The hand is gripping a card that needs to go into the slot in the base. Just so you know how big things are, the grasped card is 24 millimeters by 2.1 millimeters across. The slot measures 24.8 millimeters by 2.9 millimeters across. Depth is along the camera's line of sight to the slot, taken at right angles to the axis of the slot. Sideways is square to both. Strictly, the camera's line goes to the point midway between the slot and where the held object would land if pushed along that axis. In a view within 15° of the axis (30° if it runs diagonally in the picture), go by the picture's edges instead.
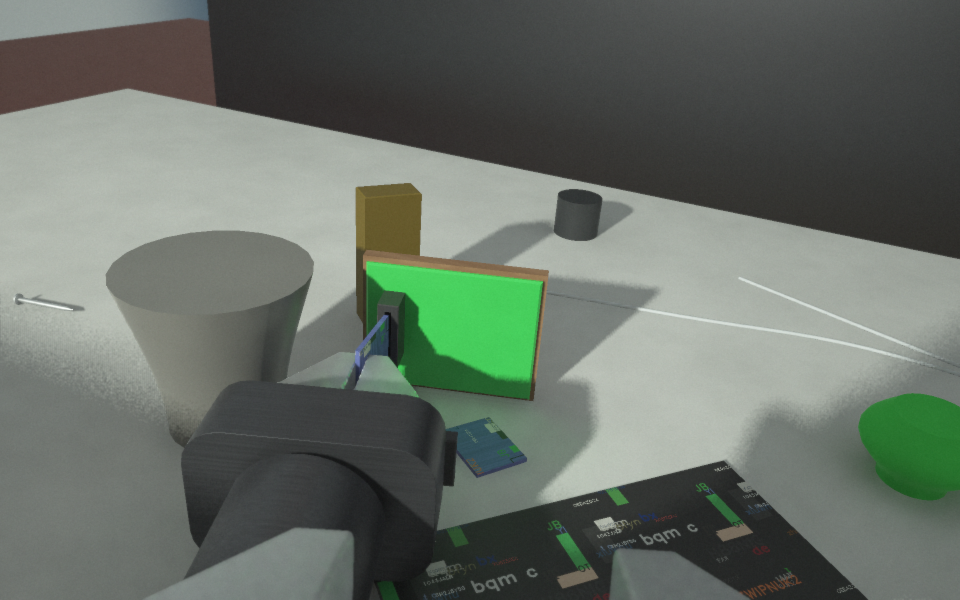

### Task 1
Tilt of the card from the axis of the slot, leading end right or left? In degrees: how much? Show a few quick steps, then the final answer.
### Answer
Leading end at [386, 339]
30 mm back along its center line: [359, 374]
If it were straight, that would be at [368, 376]
The difference has a component of 9.0 px left
At about 2.51 px/mm, that's 9.0 / 2.51 = 3.6 mm
Its rear end leans asin(3.6 / 30) = 7° that way, so its leading end points right
Answer: 7° right
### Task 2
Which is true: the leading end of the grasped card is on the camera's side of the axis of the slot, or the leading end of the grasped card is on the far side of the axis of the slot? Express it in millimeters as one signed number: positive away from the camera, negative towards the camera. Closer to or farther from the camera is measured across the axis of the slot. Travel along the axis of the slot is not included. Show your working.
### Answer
Leading end at [386, 339], slot at [387, 337]
Gap along the axis ≈ 1.5 mm
Pushed straight in, it lands at [387, 337]
Its miss has a component of 0.4 px away from the camera
Scale that way ≈ 1.94 px/mm
Offset = 0.4 / 1.94 = 0.2 mm
Answer: 0.2
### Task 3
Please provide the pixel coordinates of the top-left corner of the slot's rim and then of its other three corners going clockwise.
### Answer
[384, 311], [391, 312], [390, 361], [383, 360]
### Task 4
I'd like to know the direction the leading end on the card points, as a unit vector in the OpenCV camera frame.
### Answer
[0.25, -0.43, 0.87]
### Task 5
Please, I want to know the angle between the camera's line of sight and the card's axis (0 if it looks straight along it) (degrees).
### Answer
36
